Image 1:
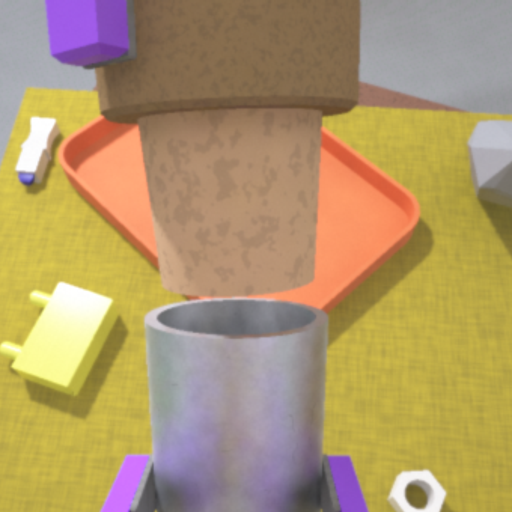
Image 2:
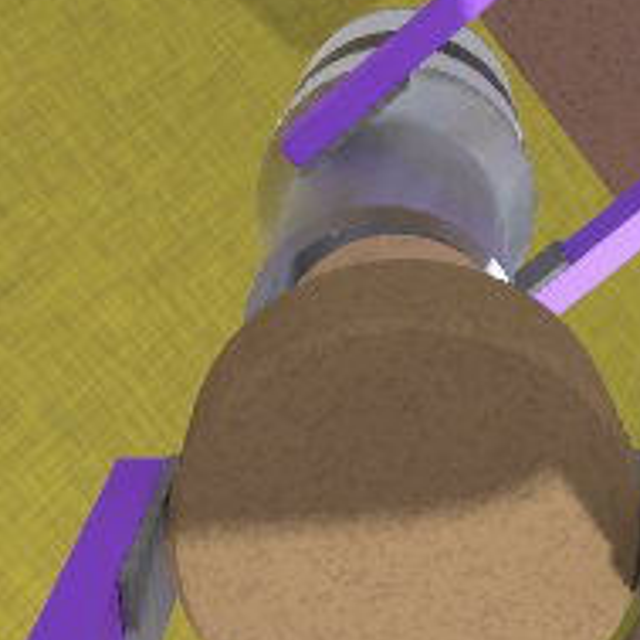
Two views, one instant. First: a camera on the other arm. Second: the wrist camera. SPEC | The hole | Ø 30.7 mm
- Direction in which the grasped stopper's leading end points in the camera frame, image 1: [0.04, 0.94, 0.34]
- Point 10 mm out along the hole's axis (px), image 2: [378, 372]
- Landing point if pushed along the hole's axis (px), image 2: [396, 321]
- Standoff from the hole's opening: 7 mm

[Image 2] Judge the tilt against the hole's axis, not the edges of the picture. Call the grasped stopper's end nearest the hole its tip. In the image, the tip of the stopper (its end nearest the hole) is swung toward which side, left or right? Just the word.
left

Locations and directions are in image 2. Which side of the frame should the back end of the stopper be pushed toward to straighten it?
Left
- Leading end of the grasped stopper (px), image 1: [238, 279]

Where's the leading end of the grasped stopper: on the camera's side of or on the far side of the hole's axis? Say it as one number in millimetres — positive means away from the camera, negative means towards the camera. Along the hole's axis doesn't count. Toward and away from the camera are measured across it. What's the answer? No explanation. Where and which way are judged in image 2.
-2

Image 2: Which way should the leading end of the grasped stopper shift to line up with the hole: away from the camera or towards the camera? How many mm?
Away, 2 mm

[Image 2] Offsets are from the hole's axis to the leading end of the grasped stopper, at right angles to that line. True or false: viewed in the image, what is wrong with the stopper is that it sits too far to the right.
True

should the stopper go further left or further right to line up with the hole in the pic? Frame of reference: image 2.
further left
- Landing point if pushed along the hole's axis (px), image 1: [239, 318]
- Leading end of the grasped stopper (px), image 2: [394, 345]
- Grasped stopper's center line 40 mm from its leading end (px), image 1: [226, 32]
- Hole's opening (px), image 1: [236, 314]
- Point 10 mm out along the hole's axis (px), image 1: [236, 263]
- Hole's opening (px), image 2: [381, 339]
